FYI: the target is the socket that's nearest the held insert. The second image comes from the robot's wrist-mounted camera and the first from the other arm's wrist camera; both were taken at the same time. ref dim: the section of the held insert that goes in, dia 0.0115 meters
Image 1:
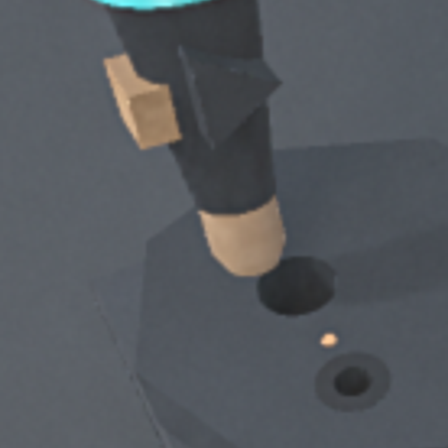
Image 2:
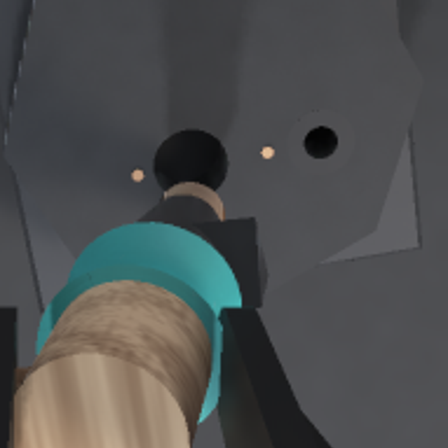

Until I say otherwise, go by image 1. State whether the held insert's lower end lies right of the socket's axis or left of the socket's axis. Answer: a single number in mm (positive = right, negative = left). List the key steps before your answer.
Leading end at (253,261), socket at (297,285)
Gap along the axis ≈ 7.1 mm
Pushed straight in, it lands at (263,293)
Its miss has a component of 34.9 px left
Scale that way ≈ 6.29 px/mm
Offset = 34.9 / 6.29 = 5.5 mm
So: -5.5
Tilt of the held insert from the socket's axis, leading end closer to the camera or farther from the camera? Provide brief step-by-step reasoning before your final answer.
Leading end at (253,261)
30 mm back along its center line: (204,80)
If it were straight, that would be at (205,108)
The difference has a component of 31.7 px farther from the camera
At about 4.7 px/mm, that's 31.7 / 4.7 = 6.7 mm
Its back end leans asin(6.7 / 30) = 13° that way, so its leading end points closer to the camera
So: closer
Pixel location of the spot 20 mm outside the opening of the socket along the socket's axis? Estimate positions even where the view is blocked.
(270,192)
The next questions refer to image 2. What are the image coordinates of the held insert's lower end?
(193,208)
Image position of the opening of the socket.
(190,165)
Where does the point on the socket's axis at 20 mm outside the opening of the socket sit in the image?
(203,203)
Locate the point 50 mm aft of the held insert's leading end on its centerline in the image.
(147,317)
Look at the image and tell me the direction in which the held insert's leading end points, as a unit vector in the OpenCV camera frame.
[0.21, -0.33, 0.92]
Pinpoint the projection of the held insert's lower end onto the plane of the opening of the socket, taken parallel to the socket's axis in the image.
(189,195)
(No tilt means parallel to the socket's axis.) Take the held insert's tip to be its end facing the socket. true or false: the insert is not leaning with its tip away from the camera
false
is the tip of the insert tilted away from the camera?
yes
